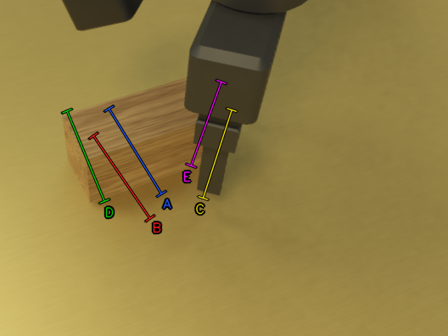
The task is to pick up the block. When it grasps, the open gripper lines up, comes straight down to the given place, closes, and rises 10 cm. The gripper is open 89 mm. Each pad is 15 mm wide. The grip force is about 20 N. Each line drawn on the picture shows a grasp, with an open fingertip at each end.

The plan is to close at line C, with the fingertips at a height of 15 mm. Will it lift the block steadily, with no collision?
No
